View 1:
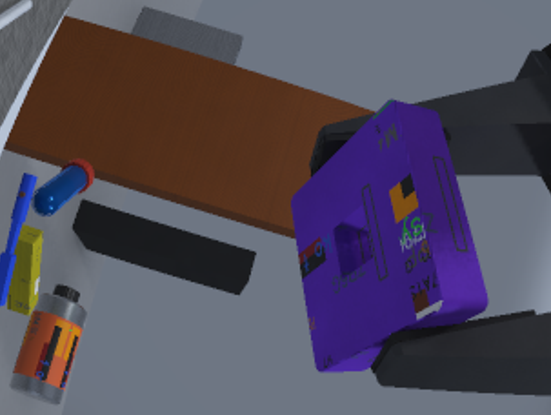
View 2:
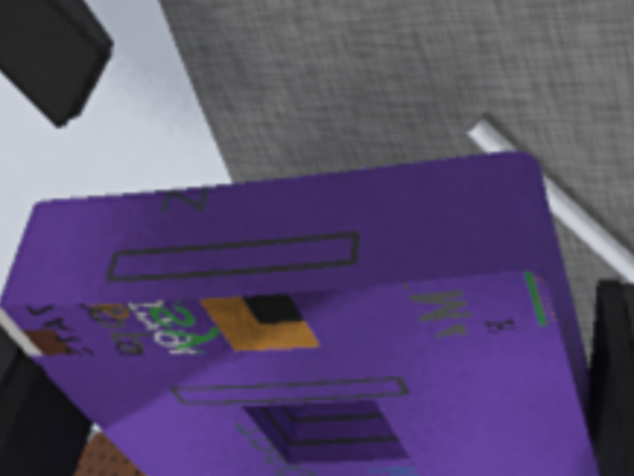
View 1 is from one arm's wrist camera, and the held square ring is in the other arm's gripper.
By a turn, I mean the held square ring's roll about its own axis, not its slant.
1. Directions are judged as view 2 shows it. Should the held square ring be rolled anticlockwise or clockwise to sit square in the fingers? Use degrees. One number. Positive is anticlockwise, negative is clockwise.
-11
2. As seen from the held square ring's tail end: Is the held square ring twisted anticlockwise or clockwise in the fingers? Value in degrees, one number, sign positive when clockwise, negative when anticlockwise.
-11
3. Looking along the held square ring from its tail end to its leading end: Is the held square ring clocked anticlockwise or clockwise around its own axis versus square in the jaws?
Anticlockwise
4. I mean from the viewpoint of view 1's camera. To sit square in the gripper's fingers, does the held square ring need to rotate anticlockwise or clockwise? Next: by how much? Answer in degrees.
11° anticlockwise
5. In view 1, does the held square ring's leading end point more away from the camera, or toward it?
Toward
